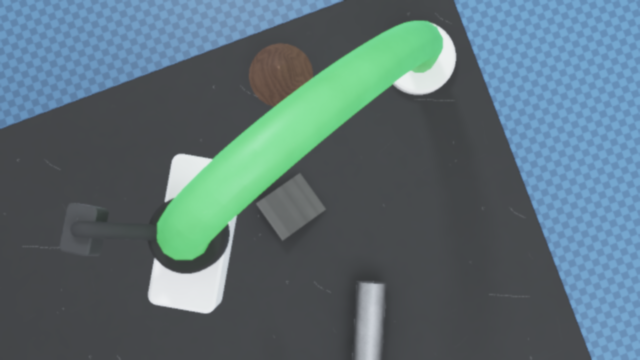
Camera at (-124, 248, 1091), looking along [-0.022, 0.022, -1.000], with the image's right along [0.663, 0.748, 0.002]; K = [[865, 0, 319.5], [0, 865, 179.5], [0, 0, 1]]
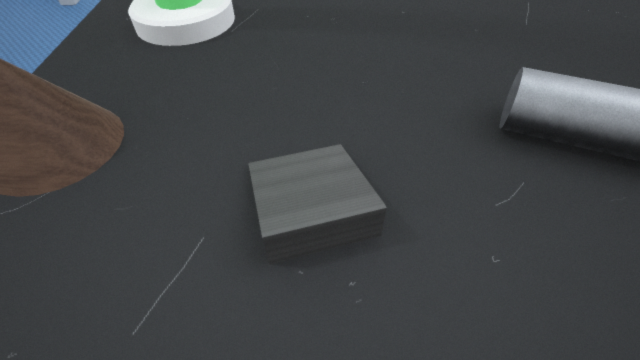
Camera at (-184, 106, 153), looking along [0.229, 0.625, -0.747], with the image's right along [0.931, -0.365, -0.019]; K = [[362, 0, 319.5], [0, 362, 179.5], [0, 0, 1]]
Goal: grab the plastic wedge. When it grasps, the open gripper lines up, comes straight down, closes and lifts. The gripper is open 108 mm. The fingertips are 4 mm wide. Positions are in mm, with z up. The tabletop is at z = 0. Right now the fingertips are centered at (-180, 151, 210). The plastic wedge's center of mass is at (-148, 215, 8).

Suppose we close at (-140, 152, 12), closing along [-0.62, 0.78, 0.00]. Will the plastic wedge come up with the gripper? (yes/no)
no
